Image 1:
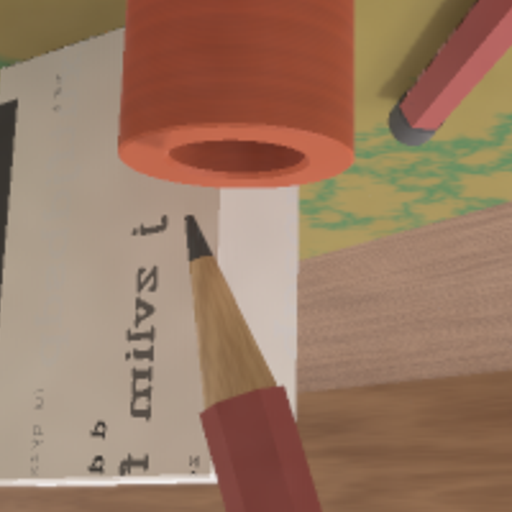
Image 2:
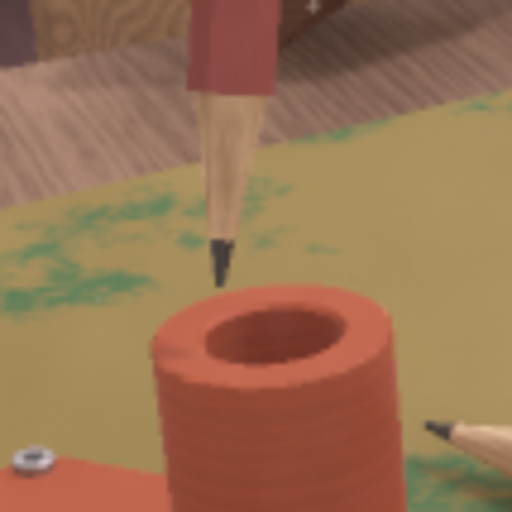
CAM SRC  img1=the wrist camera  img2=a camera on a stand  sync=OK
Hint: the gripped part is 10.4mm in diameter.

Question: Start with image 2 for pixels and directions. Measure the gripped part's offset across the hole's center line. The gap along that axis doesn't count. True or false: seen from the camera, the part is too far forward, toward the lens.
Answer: True

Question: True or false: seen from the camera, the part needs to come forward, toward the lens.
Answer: False

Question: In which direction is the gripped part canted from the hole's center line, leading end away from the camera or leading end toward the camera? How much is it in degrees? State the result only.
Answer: Toward, 15.5°

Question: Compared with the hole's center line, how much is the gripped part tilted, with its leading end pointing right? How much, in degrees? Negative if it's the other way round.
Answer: -9.3

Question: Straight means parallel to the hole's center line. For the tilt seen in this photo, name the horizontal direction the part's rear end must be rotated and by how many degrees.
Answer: Left, 9.3°
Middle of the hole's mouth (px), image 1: (236, 160)
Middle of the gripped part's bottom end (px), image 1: (188, 216)
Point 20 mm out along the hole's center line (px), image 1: (232, 319)
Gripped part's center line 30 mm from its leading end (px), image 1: (258, 458)
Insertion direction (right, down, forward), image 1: [0.00, -0.95, 0.31]
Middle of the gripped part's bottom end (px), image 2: (219, 286)
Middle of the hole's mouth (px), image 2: (271, 332)
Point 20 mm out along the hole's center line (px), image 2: (255, 179)
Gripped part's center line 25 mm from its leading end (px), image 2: (231, 75)
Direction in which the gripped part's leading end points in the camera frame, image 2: [-0.06, 0.97, 0.24]
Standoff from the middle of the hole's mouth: 7.9 mm
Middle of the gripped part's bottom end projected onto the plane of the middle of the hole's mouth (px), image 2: (226, 346)
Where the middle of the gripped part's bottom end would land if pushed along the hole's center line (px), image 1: (191, 153)
